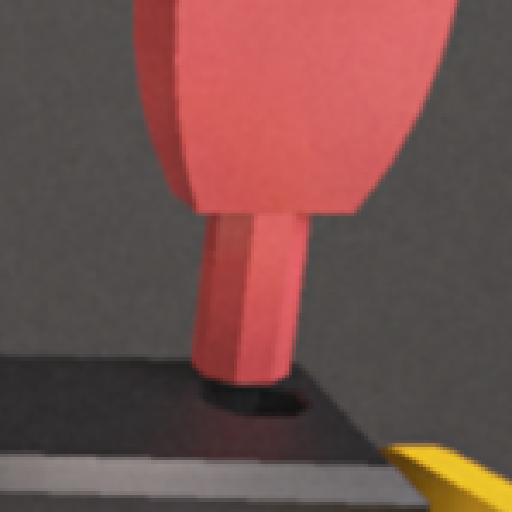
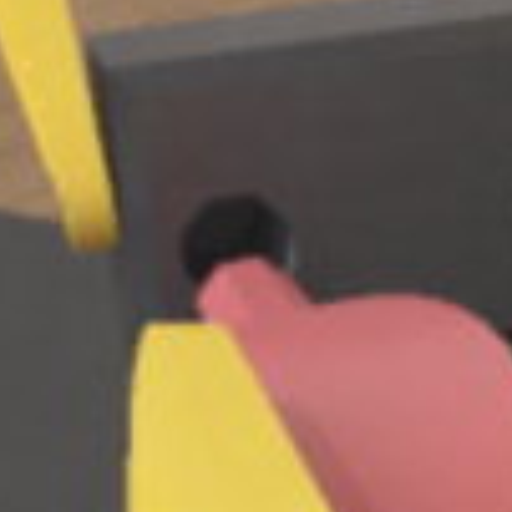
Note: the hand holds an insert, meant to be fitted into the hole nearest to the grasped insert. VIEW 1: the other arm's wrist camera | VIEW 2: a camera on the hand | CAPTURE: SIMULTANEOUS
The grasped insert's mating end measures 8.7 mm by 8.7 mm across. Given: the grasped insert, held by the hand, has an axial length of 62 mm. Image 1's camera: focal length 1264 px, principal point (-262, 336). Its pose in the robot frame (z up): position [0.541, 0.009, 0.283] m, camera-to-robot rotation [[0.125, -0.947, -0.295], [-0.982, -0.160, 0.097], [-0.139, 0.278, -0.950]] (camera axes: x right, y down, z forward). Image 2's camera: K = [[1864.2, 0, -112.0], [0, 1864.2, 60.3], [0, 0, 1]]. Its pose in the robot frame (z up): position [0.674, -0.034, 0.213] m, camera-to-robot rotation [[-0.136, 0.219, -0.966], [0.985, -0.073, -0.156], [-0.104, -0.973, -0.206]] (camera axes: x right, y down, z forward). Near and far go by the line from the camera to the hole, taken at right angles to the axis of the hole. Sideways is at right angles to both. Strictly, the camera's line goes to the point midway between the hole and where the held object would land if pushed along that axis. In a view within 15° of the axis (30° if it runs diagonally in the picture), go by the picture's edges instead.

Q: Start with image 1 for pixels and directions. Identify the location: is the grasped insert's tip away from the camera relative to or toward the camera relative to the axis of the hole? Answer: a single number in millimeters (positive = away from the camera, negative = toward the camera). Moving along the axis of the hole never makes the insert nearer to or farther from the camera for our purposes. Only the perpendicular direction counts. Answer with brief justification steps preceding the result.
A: Image 1: tip at (238, 369), hole at (252, 397)
Image 2: tip at (247, 304), hole at (237, 251)
Let g be the gap along the axis, d the offset away from image 1's camera, and s the offset to the right in image 1
s ≈ -1.6 mm
In image 1 it looks 2.7 mm out along the axis: 0.94 g + 0.34 d = 2.7
In image 2 it looks -2.0 mm across the axis (right is positive): -0.68 d - 0.73 s = -2.0
Solving: g = 1.2 mm, d = 4.7 mm
=> 4.7
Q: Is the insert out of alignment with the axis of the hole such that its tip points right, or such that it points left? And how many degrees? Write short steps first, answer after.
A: Tip at (238, 369)
30 mm back along its center line: (274, 78)
If it were straight, that would be at (274, 78)
The difference has a component of 0.0 px right
At about 11.16 px/mm, that's 0.0 / 11.16 = 0.0 mm
Its back end leans asin(0.0 / 30) = 0° that way
=> 0°
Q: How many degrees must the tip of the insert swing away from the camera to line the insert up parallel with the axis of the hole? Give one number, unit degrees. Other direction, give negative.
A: 0
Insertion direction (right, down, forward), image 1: [0.01, 0.95, 0.32]
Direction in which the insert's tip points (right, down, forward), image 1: [0.01, 0.95, 0.32]
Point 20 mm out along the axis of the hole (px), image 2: (279, 314)
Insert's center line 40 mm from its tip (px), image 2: (346, 465)
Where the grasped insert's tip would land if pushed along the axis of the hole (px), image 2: (245, 300)
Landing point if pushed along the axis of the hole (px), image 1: (237, 380)
